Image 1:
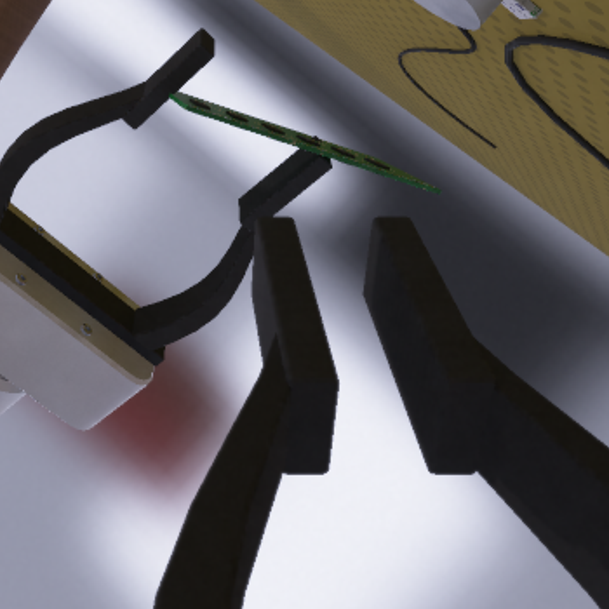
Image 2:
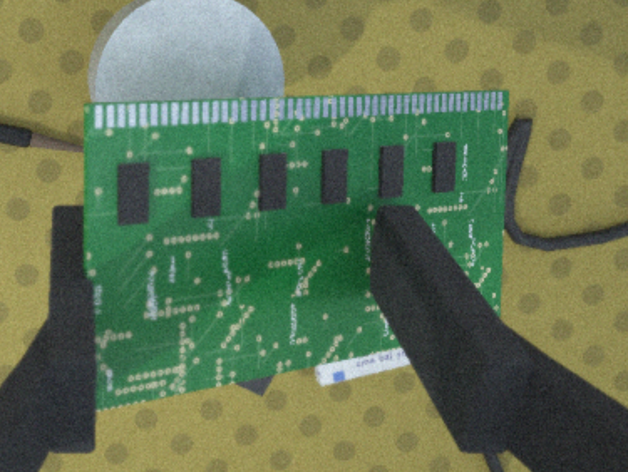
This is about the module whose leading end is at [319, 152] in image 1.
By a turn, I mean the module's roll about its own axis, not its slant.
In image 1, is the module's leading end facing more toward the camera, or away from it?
toward
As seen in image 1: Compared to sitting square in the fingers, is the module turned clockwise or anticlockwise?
anticlockwise
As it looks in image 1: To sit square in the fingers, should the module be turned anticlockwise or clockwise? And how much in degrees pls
clockwise, 23 deg
